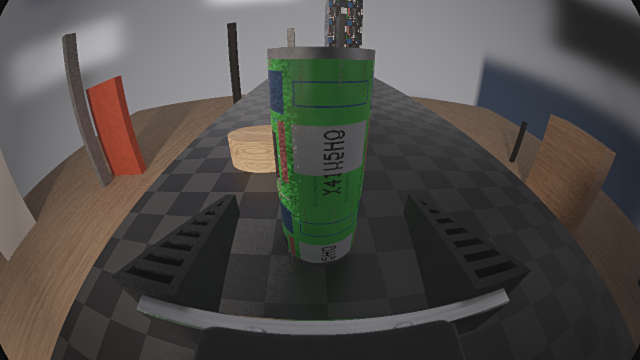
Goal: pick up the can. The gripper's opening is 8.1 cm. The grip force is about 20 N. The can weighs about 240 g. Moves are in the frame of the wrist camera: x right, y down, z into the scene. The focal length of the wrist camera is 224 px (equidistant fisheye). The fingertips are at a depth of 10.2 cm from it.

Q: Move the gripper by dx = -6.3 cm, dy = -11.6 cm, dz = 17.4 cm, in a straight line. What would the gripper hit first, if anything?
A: The can

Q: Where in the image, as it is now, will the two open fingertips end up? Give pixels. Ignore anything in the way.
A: (243, 101) and (303, 99)

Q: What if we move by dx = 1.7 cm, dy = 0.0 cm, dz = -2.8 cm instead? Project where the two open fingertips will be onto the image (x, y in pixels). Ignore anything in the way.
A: (253, 213) and (467, 208)

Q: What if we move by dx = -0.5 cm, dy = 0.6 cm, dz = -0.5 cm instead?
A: (224, 217) and (399, 217)

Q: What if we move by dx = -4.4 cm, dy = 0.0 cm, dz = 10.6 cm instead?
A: (234, 191) and (317, 192)

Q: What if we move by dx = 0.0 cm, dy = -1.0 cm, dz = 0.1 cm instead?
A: (237, 183) and (405, 182)
